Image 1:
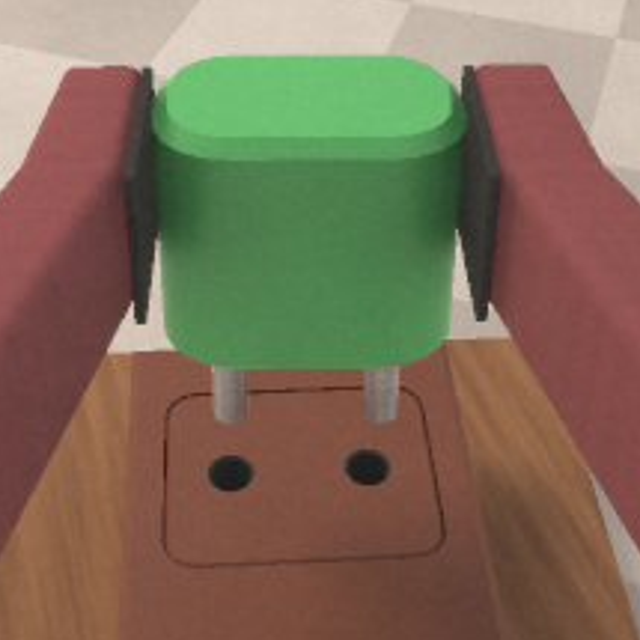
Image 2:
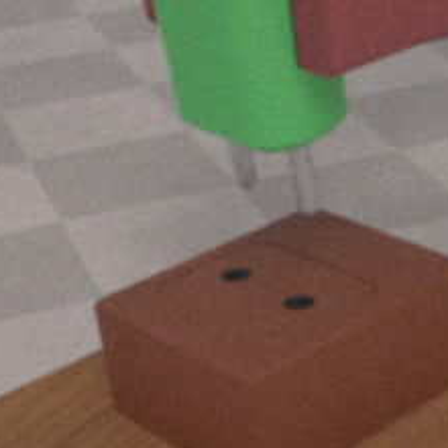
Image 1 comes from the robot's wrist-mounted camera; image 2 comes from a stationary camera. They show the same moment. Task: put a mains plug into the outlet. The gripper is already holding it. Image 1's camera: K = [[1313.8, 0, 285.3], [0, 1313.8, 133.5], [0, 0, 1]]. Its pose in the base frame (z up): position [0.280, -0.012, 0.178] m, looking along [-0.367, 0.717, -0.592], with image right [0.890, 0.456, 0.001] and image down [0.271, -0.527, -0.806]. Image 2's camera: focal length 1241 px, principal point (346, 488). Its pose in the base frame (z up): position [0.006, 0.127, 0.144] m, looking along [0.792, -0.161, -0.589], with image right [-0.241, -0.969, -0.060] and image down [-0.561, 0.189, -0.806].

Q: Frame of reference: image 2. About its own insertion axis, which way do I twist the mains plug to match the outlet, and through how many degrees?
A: Counterclockwise, through 3 degrees.
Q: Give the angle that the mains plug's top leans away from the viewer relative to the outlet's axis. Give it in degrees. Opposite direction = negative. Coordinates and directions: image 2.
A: -3
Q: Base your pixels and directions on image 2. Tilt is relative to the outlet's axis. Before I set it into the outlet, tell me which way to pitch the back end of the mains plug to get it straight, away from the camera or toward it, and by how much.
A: Away from the camera by 3°
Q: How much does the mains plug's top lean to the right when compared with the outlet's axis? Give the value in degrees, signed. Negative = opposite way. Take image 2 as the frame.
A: -5
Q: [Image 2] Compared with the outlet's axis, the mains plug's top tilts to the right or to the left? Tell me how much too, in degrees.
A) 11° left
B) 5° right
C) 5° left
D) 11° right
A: C
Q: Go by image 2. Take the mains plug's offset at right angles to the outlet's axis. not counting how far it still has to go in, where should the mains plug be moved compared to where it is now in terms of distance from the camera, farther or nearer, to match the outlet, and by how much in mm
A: nearer, 4 mm
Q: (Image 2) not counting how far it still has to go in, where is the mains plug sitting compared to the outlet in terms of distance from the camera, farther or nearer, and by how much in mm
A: farther, 4 mm
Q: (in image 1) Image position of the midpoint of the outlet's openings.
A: (299, 470)
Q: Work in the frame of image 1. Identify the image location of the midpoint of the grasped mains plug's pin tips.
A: (305, 414)
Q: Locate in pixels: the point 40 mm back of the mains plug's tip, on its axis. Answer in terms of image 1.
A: (308, 146)
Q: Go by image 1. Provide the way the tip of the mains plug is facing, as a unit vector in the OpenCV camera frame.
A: [0.00, 0.86, 0.51]
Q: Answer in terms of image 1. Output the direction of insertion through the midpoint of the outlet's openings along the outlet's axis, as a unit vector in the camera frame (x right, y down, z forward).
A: [0.00, 0.81, 0.59]
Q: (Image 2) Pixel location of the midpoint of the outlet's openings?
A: (266, 288)
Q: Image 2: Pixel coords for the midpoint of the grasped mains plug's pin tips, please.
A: (277, 196)
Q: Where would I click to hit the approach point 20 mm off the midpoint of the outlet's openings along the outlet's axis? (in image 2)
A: (256, 192)
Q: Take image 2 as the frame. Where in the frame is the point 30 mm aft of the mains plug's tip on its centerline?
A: (249, 43)
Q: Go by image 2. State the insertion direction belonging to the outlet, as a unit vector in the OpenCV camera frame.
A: [0.06, 0.81, 0.59]
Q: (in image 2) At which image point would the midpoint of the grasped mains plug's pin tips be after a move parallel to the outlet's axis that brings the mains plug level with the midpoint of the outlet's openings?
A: (285, 278)
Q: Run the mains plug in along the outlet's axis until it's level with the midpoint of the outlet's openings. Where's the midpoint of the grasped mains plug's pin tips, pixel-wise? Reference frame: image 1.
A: (304, 501)
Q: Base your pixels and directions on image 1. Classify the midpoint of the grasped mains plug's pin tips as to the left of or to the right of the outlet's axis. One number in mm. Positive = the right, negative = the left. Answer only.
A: 1
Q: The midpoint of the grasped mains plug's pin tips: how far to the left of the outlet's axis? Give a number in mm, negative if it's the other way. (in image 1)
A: -1
